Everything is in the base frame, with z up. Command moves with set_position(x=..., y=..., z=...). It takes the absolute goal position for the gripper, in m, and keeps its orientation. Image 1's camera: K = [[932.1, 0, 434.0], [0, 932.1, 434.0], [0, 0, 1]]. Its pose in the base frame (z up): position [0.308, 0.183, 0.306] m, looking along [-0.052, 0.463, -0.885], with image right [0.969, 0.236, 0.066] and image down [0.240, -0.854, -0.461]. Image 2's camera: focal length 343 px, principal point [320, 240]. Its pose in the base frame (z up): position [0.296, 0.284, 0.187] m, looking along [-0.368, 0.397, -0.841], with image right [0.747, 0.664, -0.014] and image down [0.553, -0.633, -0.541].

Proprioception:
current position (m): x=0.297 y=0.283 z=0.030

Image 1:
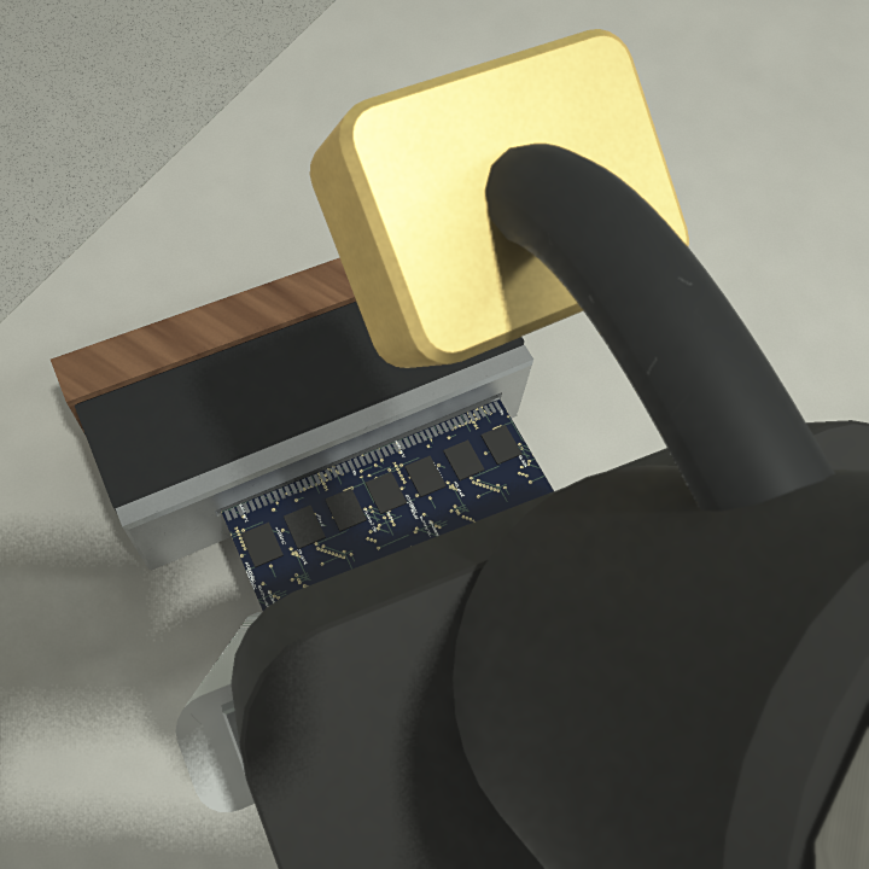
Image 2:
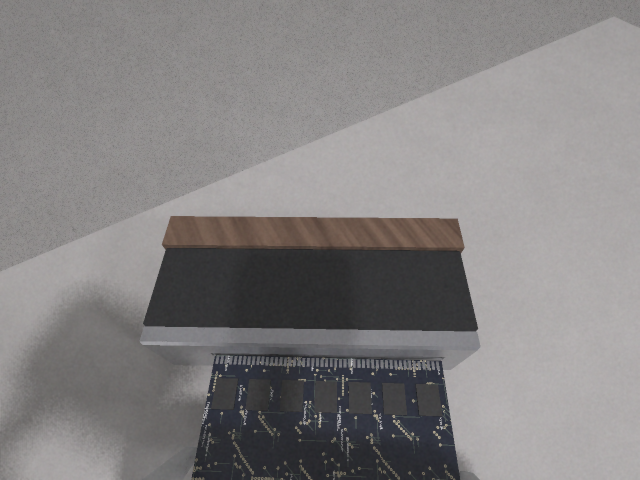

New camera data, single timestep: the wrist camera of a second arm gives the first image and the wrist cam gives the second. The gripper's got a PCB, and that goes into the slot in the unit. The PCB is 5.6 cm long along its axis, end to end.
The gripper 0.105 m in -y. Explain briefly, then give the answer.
Now at x=0.297 y=0.283 z=0.030
Move by x=0.000 y=-0.105 z=0.000
x: 0.297 + 0.000 = 0.297
y: 0.283 - 0.105 = 0.178
z: 0.030 + 0.000 = 0.030
Answer: set_position(x=0.297, y=0.178, z=0.030)
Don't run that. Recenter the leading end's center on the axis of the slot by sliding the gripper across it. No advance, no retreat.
set_position(x=0.297, y=0.283, z=0.030)
